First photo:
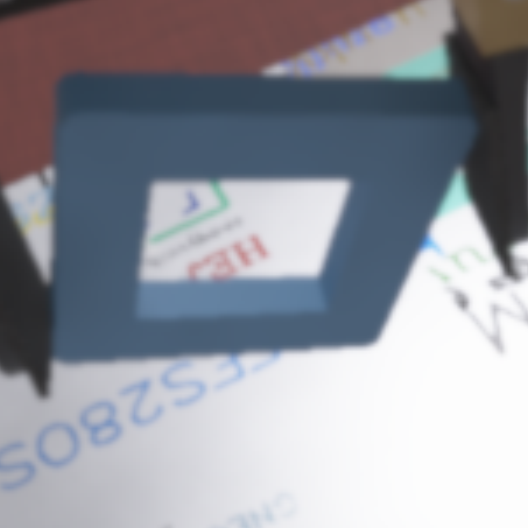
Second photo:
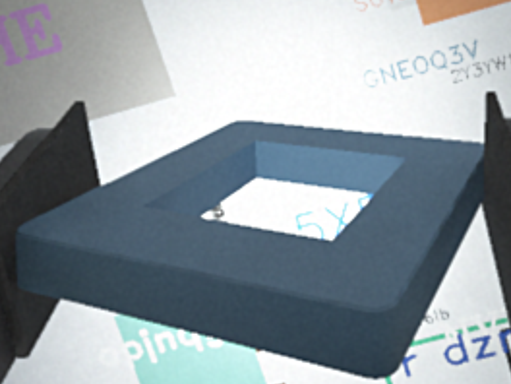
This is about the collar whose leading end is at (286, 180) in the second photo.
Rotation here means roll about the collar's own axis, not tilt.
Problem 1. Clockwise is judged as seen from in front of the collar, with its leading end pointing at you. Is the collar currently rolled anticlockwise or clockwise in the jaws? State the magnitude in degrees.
Clockwise, 21°
